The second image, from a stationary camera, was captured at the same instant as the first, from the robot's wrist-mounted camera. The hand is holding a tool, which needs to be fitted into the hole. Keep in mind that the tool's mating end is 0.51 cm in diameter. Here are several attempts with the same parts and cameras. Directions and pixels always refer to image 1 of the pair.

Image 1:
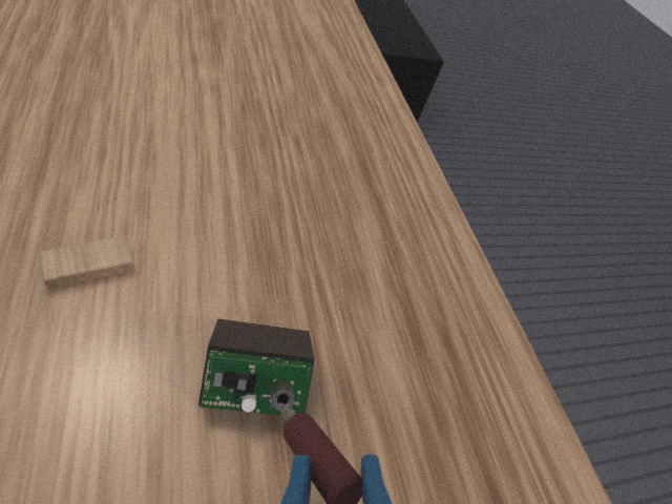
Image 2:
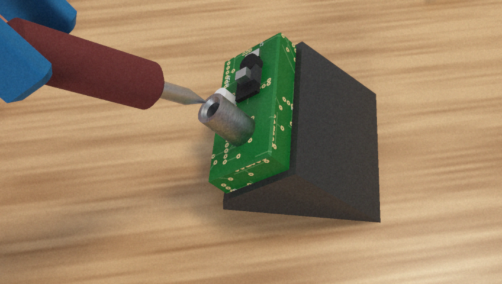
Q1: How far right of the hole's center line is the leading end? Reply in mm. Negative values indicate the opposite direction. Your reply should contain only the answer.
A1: -1.3
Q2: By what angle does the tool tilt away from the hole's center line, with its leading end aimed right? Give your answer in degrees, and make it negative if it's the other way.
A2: -17.4
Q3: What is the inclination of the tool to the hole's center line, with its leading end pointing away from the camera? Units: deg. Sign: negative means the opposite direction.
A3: -8.6
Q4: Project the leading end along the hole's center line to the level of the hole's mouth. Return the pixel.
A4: [280, 401]

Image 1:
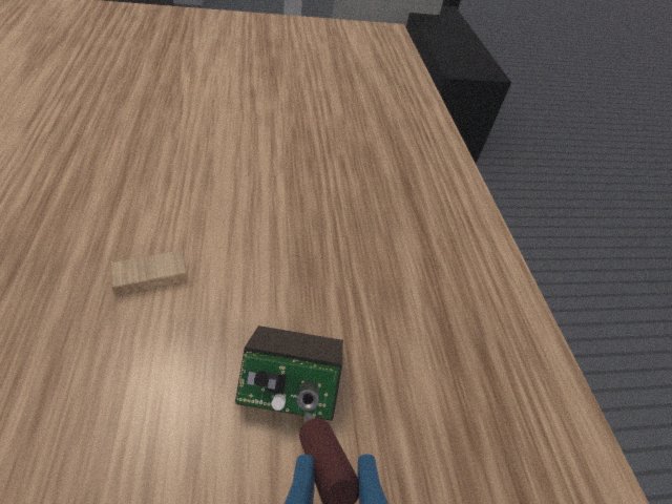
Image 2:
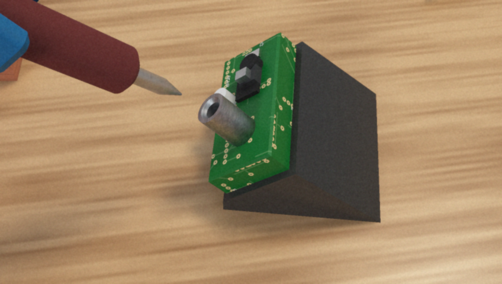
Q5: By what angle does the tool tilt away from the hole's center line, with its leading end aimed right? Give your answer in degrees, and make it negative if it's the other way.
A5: -14.5
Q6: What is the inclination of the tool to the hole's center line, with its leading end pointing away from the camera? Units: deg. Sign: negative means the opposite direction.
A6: -0.4
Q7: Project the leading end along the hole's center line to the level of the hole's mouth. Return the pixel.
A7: [307, 405]

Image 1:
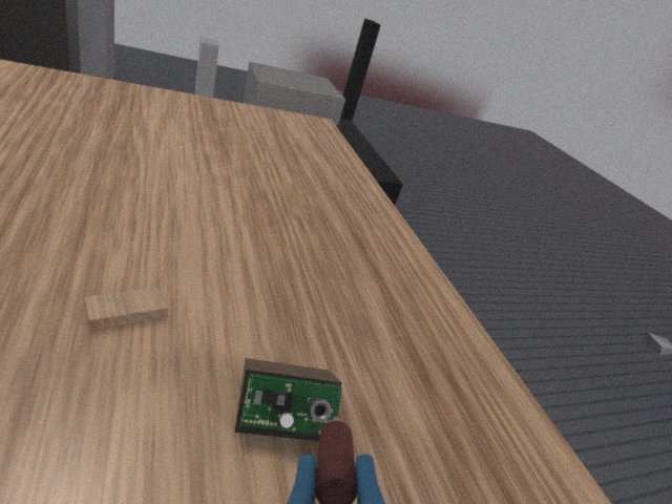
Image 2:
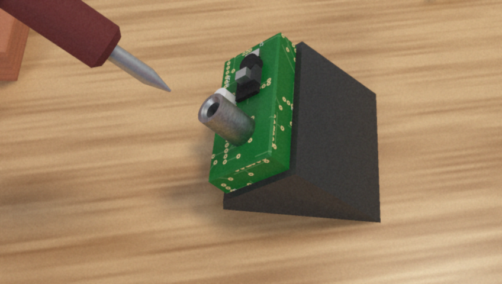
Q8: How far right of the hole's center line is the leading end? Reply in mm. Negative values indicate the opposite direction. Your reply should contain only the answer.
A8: 3.9
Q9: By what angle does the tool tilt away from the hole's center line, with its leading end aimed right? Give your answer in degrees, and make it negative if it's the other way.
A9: 13.3
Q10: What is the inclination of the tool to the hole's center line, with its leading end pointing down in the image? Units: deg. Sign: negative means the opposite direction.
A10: -12.6
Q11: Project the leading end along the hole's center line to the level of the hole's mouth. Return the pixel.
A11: [328, 412]

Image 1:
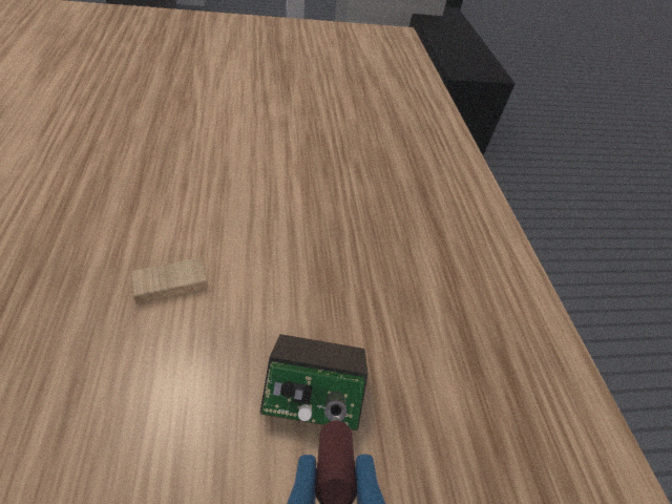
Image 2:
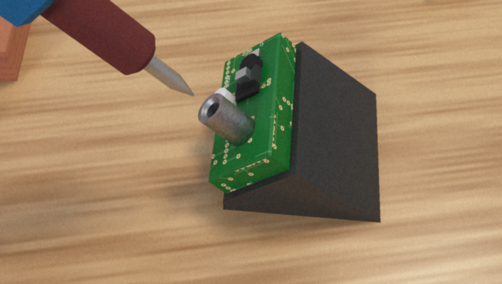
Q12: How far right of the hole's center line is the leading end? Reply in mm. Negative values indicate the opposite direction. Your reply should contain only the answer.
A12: 0.0
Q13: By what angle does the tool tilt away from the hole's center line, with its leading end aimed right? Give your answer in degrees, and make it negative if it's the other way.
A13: 0.0
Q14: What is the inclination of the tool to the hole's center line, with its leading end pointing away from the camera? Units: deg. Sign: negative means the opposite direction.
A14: 0.0
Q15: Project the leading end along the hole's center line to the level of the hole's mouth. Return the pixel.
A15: [335, 411]

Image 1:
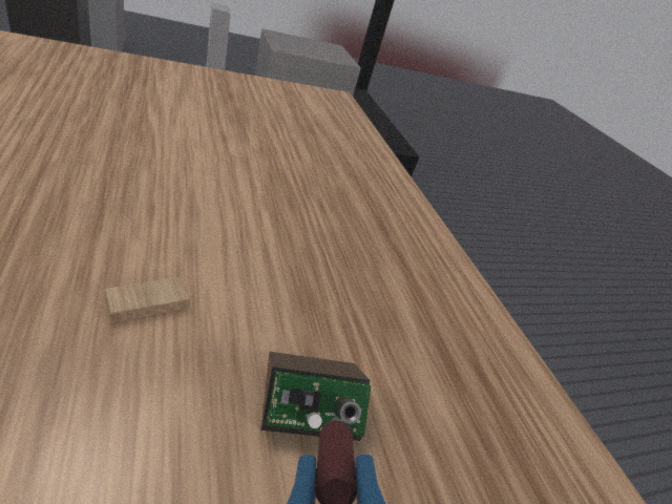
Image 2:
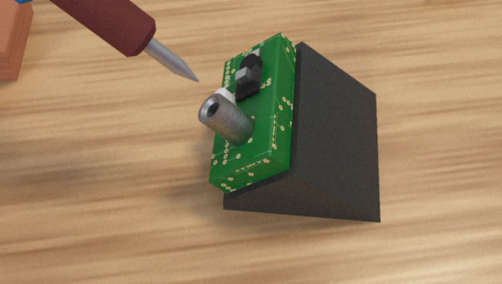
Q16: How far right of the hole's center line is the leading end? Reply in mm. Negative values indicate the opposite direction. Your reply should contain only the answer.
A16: -8.4
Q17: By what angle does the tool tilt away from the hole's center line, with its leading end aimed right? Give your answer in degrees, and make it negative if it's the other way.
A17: 11.9
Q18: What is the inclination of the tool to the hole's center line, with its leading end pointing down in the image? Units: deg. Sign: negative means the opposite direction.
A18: -8.8
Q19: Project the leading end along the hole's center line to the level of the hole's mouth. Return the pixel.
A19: [333, 414]

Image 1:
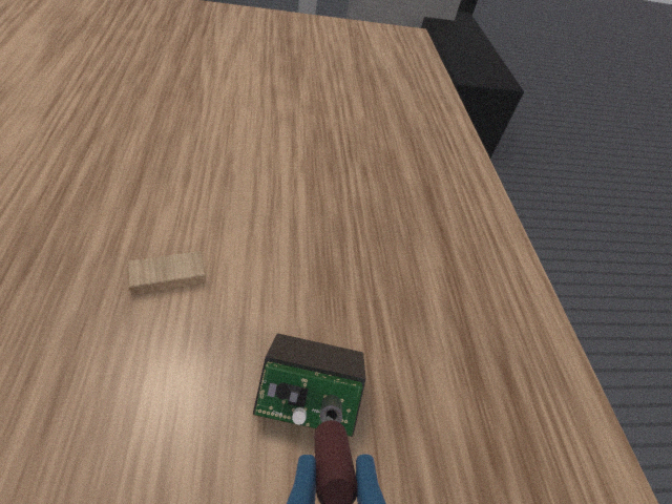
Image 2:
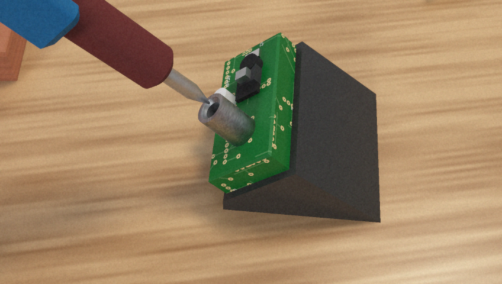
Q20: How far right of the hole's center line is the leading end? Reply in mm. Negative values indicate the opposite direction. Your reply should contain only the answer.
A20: -1.5
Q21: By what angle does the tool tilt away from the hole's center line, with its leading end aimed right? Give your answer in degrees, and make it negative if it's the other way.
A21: -3.7
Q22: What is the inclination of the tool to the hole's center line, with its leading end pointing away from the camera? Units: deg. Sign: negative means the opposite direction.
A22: -0.2
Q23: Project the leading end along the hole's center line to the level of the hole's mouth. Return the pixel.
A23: [328, 416]
